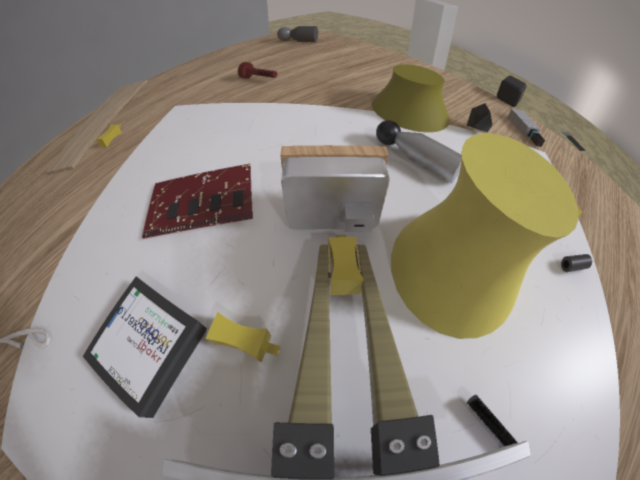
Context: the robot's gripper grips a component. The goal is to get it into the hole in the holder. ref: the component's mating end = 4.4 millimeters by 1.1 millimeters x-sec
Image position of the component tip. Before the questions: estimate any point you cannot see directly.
(341, 235)

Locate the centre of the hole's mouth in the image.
(359, 225)

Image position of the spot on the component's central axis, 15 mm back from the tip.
(343, 259)

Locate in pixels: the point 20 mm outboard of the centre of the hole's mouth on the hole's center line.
(363, 262)

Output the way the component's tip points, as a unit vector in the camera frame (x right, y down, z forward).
[-0.02, -0.73, 0.69]

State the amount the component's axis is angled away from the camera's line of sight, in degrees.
46

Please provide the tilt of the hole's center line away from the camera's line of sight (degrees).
53

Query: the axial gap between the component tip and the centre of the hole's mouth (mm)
2

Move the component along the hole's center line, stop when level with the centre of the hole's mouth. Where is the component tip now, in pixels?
(340, 232)

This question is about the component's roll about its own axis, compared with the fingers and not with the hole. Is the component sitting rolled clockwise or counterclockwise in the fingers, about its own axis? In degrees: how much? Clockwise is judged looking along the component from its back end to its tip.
Hard to tell from this view: probably between 12° clockwise and 30° counterclockwise. I'd look again from closer, or from another side.

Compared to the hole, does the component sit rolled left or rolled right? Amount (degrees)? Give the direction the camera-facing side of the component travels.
Unclear from this view: probably between 20° left and 22° right. A closer look or another angle would help.

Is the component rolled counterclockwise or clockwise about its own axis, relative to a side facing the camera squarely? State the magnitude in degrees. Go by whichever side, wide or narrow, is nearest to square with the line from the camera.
Can't tell exactly from this view: probably between 29° clockwise and 13° counterclockwise. I'd look again from closer, or from another side.

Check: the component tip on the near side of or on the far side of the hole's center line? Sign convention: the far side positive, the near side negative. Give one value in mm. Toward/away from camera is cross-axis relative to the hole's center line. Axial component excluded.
4

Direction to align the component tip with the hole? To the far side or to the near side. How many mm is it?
4 mm to the near side

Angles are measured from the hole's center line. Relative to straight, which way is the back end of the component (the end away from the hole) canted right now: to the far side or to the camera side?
Camera side

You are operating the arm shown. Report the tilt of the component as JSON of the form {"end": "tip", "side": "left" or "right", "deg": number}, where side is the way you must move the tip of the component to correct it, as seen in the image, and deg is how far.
{"end": "tip", "side": "right", "deg": 2}

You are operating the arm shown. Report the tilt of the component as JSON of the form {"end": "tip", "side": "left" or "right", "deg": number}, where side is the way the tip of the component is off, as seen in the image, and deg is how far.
{"end": "tip", "side": "left", "deg": 2}

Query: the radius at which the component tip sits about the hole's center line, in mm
10
